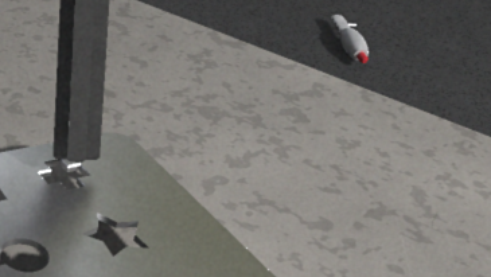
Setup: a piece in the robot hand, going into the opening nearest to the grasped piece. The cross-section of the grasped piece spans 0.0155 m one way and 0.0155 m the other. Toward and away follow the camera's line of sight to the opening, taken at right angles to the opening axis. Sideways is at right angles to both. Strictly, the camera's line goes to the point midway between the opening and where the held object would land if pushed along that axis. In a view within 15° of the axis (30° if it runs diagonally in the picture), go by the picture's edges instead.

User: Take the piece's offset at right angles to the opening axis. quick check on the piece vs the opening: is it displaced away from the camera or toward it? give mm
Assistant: away from the camera, 1.8 mm
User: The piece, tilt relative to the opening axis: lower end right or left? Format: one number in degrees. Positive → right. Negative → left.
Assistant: 9
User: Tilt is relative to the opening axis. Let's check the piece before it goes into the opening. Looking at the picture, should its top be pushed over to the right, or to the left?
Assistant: Right
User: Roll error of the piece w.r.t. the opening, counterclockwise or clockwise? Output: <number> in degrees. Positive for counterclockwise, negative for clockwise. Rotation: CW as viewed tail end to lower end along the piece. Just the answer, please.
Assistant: -31
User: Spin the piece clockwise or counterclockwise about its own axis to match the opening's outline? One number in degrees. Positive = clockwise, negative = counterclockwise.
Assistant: -31
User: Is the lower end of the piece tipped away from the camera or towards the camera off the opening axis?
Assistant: towards
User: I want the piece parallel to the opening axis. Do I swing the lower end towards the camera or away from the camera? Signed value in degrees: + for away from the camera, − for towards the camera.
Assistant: 23
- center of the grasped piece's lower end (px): [75, 158]
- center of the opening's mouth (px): [64, 173]
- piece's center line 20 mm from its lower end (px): [78, 100]
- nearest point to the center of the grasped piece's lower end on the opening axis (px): [67, 159]
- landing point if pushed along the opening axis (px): [72, 172]
